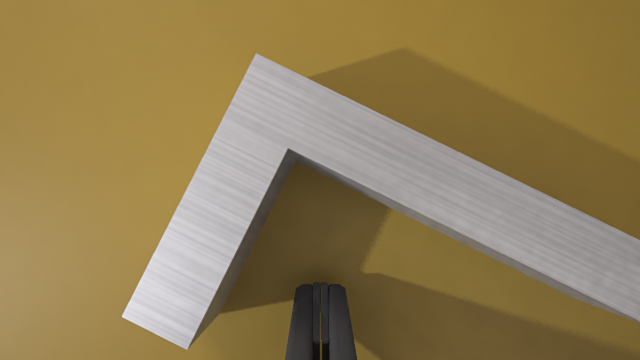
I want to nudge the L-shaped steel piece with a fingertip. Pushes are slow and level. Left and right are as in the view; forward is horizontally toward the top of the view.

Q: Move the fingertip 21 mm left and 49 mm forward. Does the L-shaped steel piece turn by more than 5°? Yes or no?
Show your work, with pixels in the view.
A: The push goes from (320, 292) to (258, 142).
In the view, it goes mostly up.
The center of mass is at (367, 202). Projected to the push's height, it's at (362, 202).
The push's line passes left of the center of mass.
Pushing up, left of the center of mass, turns it clockwise.
Answer: Yes
